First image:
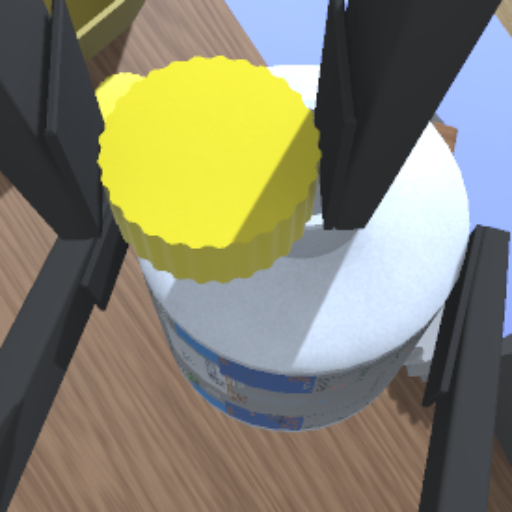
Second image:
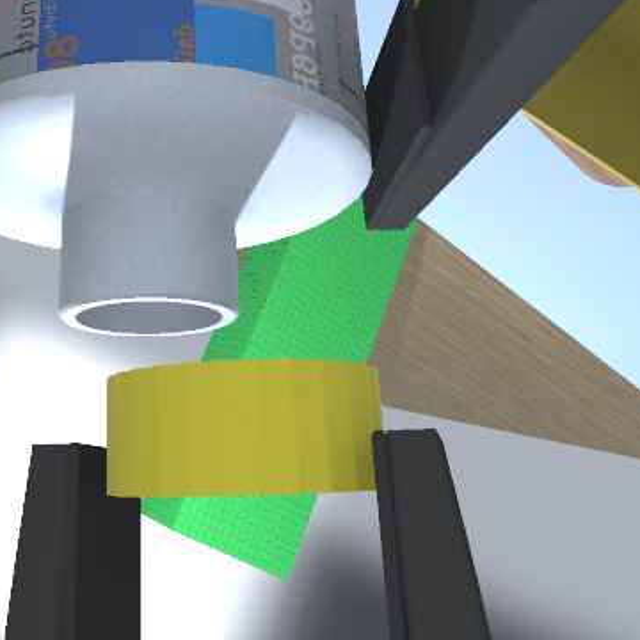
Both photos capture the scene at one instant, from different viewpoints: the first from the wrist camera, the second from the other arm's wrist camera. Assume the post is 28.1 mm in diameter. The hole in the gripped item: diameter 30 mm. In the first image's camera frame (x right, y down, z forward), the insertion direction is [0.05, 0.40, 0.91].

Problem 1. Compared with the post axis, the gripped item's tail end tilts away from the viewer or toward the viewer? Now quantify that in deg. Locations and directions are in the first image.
away, 2.6°

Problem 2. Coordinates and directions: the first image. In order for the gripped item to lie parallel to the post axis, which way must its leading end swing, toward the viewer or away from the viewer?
away

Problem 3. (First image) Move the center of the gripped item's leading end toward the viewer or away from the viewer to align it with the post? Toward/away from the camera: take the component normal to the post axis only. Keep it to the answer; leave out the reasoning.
away

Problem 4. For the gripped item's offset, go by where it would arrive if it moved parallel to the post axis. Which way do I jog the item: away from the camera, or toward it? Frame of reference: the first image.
away

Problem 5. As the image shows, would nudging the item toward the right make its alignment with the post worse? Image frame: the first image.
No
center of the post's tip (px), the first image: (303, 160)
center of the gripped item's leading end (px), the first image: (212, 188)
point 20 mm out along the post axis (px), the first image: (309, 107)
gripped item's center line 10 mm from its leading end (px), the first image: (210, 160)
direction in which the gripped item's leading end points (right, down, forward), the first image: [0.05, 0.44, 0.89]
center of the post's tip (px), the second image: (149, 319)
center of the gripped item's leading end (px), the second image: (240, 376)
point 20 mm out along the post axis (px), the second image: (149, 452)
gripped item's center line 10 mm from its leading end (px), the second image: (244, 454)
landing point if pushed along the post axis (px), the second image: (237, 292)
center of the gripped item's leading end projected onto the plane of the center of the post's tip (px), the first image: (215, 214)

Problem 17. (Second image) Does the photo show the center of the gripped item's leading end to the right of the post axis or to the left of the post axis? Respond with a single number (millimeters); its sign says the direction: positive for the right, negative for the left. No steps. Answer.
12.9

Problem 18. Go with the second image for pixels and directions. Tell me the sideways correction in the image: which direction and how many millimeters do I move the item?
Left, 12.9 mm
